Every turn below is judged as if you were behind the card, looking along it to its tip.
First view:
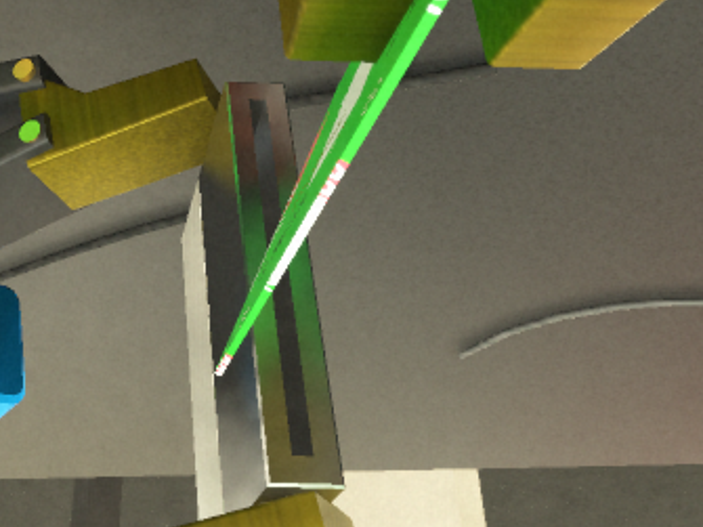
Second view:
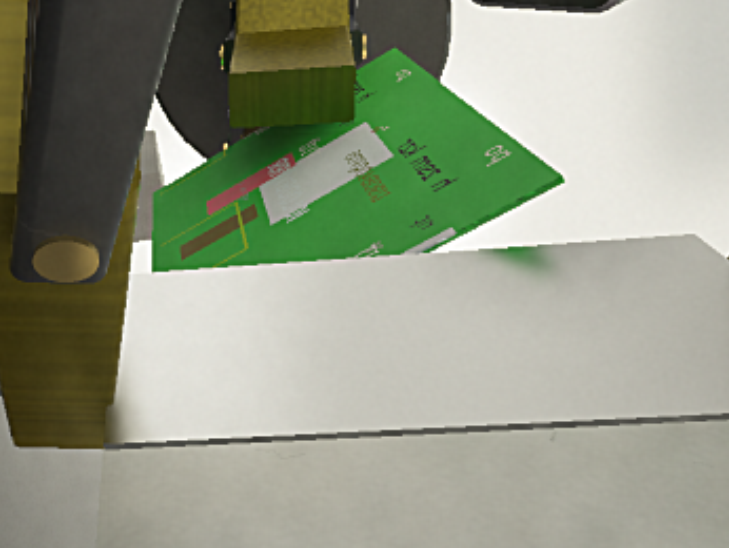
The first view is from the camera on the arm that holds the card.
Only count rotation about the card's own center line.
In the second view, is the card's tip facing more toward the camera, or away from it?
Toward
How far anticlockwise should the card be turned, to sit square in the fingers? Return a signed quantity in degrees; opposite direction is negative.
27
